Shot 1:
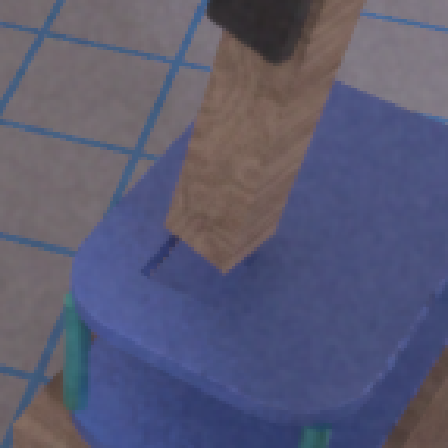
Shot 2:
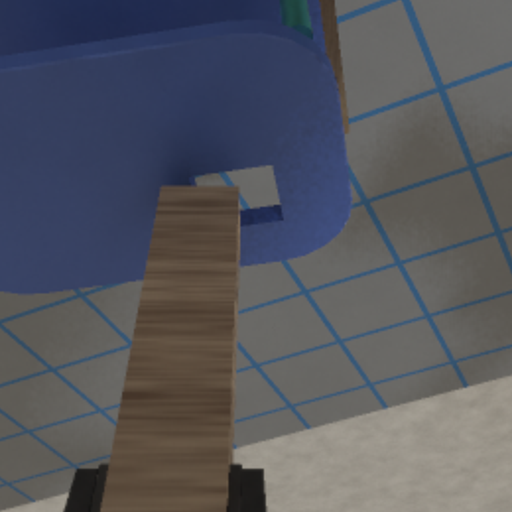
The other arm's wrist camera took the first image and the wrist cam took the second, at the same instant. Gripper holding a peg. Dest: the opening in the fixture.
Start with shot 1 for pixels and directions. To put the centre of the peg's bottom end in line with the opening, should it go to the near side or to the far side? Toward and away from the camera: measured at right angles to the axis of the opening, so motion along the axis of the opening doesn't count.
Near side
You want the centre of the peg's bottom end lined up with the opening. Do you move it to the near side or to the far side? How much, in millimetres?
6.4 mm to the near side
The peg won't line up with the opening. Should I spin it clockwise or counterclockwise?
Spin it 9° counterclockwise.
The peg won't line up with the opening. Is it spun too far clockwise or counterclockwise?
It's spun 9° too far clockwise.
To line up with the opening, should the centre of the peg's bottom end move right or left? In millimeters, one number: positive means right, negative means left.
-2.8
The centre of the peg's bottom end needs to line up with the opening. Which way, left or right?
Left
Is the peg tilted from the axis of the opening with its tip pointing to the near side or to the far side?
Far side
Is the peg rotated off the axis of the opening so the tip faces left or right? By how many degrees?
8° left
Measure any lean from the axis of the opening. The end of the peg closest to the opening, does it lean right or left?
It leans left.
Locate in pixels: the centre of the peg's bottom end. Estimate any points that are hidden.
(218, 231)
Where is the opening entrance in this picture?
(199, 264)
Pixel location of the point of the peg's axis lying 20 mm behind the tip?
(244, 156)
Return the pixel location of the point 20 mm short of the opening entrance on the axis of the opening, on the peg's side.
(208, 184)
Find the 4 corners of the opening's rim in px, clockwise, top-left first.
(183, 221), (258, 255), (215, 309), (139, 272)
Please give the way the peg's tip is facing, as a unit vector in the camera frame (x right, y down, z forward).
[-0.16, 0.61, 0.78]
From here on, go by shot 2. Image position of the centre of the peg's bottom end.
(201, 214)
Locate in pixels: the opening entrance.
(237, 199)
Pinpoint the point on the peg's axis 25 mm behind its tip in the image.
(190, 321)
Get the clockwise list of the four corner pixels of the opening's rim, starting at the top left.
(188, 177), (272, 165), (283, 220), (205, 231)
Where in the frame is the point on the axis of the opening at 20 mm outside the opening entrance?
(239, 289)
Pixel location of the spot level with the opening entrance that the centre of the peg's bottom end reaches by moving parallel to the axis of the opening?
(202, 204)
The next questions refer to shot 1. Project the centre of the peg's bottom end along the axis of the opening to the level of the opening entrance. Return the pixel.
(217, 240)
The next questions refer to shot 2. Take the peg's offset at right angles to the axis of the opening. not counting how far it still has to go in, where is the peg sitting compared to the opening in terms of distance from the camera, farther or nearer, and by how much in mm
farther, 1.5 mm
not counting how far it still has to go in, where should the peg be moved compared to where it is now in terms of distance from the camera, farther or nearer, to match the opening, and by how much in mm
nearer, 1.5 mm
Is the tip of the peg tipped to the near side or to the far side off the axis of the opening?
Far side
